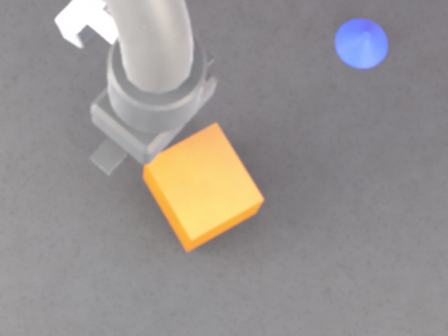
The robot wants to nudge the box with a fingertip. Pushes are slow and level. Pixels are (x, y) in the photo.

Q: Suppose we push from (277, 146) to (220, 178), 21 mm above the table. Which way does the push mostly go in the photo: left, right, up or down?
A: left

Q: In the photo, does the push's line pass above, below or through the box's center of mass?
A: Through it

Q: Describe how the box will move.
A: It slides along with almost no turn.
